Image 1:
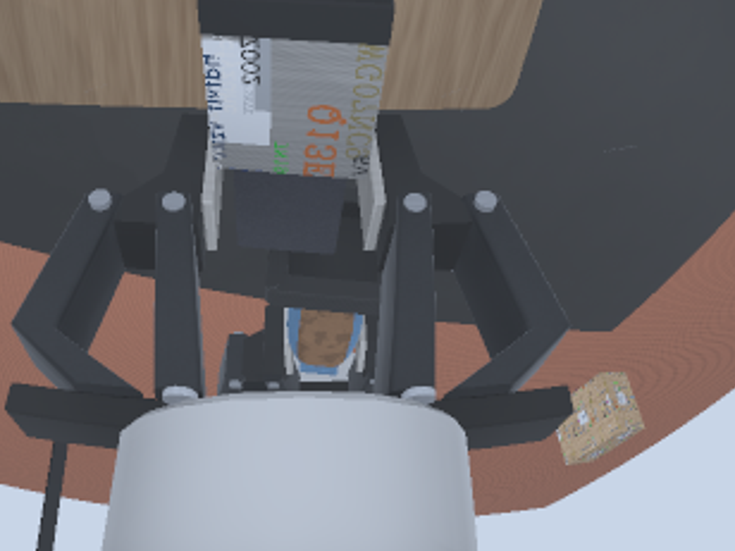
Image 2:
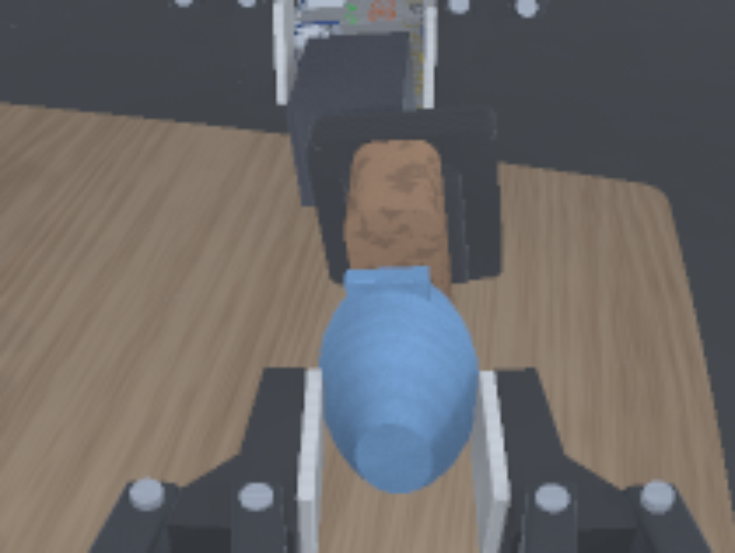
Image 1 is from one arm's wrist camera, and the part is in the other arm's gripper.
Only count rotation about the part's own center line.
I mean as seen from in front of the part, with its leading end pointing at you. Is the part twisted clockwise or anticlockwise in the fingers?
Clockwise
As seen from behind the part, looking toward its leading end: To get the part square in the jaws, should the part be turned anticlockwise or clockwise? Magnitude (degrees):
Clockwise, 7.2°
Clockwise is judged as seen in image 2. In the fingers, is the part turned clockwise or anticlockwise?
Anticlockwise
